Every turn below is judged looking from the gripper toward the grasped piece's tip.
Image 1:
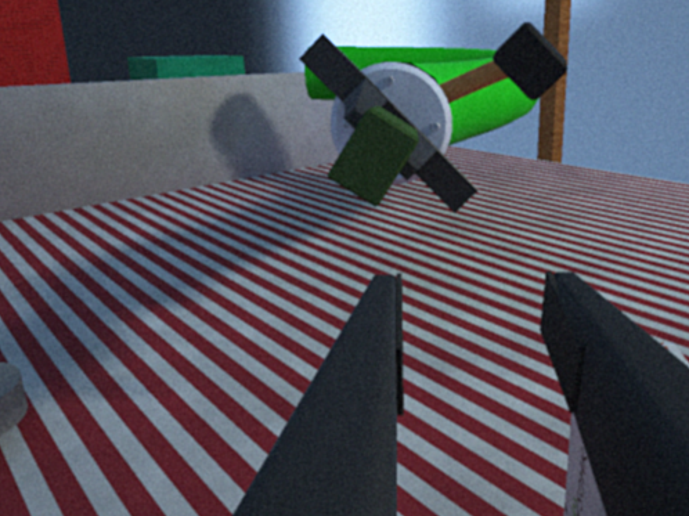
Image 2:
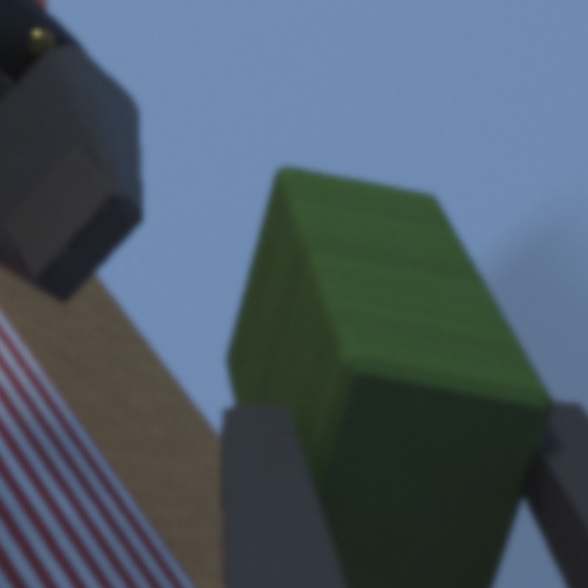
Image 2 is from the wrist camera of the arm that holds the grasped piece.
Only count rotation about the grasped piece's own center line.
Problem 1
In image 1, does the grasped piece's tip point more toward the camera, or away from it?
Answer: Toward
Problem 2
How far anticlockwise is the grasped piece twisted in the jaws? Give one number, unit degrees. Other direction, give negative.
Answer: -12.6
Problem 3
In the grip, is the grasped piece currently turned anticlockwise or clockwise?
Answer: Clockwise
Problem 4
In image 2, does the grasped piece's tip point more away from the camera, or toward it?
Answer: Away
